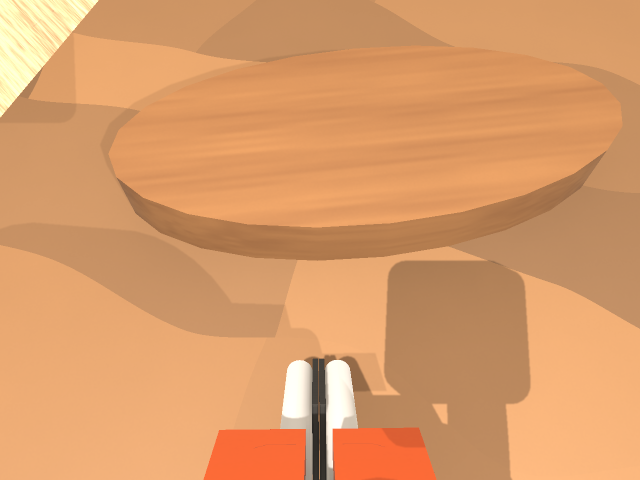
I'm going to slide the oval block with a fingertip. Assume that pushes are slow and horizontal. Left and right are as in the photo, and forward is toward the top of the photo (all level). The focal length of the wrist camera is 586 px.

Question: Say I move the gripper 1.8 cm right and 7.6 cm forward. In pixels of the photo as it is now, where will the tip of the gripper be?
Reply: [370, 173]

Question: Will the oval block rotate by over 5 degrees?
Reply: No

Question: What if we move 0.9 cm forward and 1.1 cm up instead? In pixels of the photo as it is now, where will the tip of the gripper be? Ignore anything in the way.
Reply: [318, 349]
